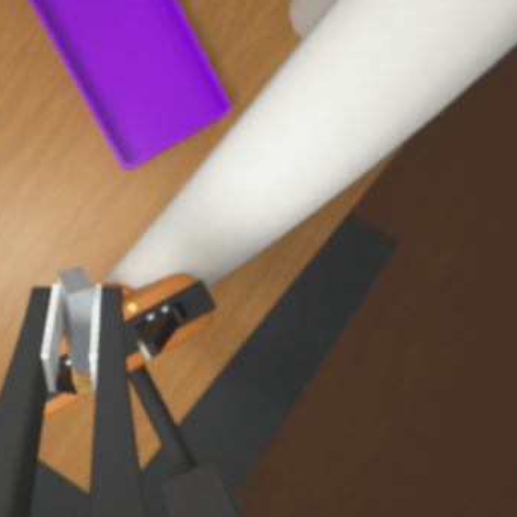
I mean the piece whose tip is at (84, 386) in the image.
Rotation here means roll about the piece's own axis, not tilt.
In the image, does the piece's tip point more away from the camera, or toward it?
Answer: Away
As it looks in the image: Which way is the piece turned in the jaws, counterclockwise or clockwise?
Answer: Counterclockwise
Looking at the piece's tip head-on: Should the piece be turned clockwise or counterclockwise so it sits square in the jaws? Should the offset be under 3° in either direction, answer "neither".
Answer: Counterclockwise
